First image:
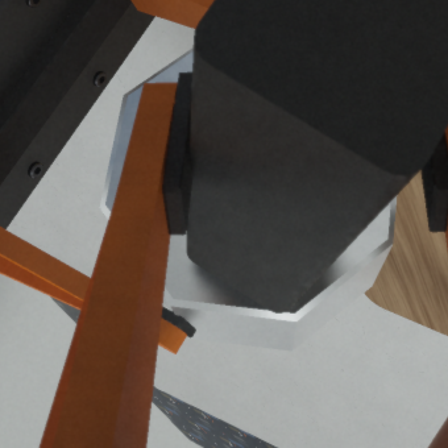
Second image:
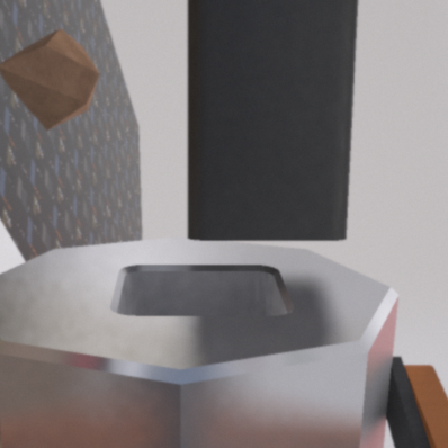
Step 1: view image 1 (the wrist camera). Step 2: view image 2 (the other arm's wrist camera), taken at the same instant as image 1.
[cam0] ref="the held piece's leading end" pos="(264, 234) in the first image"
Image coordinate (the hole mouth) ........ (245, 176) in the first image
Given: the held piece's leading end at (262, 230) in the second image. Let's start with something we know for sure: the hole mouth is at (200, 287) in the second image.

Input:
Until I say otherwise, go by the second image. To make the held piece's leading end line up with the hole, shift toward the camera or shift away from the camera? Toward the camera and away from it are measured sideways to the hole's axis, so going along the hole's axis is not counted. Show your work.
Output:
The second image: tip at (262, 230), hole at (200, 287)
The first image: tip at (264, 234), hole at (245, 176)
Let g be the gap along the axis, d the offset away from the second image's camera, and s the offset to the right in the second image
s ≈ 10.3 mm
In the second image it looks 10.2 mm out along the axis: 0.95 g + 0.3 d - 0.01 s = 10.2
In the first image it looks 2.7 mm across the axis (right is positive): 0.77 d - 0.64 s = 2.7
Solving: g = 7.0 mm, d = 12.1 mm
Answer: toward

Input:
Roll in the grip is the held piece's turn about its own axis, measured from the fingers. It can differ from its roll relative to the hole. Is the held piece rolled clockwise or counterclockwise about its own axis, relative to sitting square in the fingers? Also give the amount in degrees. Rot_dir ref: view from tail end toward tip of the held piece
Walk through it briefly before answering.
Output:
Across its tip, its midline runs from (188, 230) to (336, 230)
Square in the fingers, that would run from (198, 235) to (320, 225)
So it's rolled about 31° clockwise
Answer: clockwise, 31°

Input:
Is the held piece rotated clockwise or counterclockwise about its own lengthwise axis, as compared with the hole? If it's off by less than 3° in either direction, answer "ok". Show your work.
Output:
Across its tip, its midline runs from (188, 230) to (336, 230)
Matched to the hole, that would run from (187, 230) to (336, 230)
So it's rolled about 1° clockwise
Answer: ok

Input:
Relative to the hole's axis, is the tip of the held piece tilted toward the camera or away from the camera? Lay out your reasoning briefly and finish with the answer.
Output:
If it were straight, the held piece would be seen about 77° from end-on
It's seen about 83° from end-on
Its tail end leans 83 - 77 = 6° away from the camera, so its tip points toward the camera
Answer: toward

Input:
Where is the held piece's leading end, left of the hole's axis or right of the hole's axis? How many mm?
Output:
right, 10.3 mm

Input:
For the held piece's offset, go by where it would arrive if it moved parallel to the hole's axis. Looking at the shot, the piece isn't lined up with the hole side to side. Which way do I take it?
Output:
Left
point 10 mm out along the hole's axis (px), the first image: (244, 163)
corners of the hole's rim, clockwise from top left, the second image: (125, 265), (271, 265), (290, 313), (114, 313)
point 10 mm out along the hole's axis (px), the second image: (201, 228)
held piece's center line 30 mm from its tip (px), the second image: (266, 51)
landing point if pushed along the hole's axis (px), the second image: (260, 268)
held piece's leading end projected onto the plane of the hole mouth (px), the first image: (264, 242)
